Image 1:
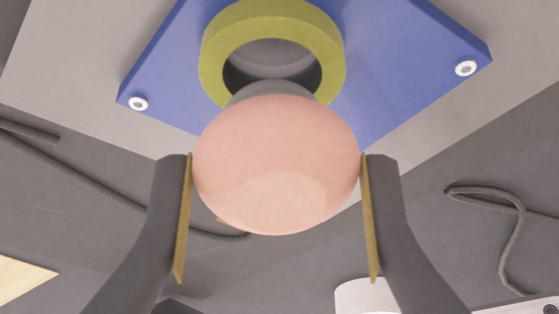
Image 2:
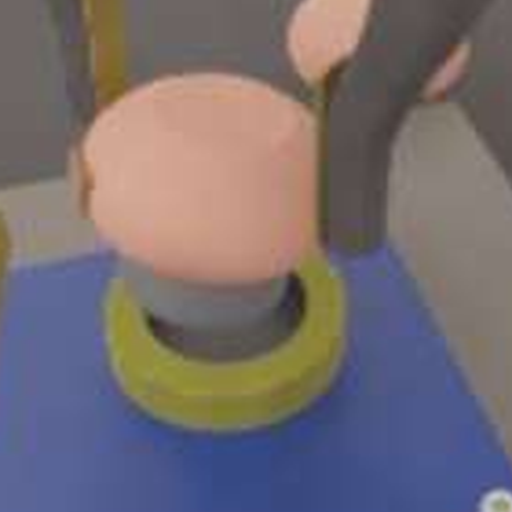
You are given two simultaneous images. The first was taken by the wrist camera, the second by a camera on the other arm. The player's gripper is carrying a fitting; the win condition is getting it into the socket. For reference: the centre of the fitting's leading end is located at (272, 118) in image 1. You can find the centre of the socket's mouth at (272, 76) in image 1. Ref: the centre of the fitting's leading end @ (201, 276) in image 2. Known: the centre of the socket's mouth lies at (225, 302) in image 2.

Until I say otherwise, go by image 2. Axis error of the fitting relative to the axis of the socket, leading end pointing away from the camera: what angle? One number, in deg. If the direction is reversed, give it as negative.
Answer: -5

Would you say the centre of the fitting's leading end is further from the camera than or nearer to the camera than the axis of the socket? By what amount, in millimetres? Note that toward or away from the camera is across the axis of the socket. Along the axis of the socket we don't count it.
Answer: 3.9 mm nearer

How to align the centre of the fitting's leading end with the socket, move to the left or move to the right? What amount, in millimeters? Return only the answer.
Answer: 3.5 mm right

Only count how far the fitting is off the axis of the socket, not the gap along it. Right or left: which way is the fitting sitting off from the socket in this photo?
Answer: left
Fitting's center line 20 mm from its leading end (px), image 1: (276, 171)
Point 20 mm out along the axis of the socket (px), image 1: (271, 134)
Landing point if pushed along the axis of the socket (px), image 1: (272, 90)
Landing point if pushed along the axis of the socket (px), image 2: (205, 321)
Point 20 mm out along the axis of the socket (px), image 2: (219, 210)
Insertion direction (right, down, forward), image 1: [0.00, -0.81, 0.59]

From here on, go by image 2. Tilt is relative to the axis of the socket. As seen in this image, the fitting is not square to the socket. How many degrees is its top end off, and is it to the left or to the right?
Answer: 10 degrees, to the right

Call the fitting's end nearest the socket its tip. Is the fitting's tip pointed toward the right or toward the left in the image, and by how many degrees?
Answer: Toward the left, 10°
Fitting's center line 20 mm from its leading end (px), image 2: (216, 170)

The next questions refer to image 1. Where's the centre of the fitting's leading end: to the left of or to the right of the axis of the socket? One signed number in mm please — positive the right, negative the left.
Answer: 0.1

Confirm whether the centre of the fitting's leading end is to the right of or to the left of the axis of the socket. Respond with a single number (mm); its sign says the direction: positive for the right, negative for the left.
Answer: 0.1
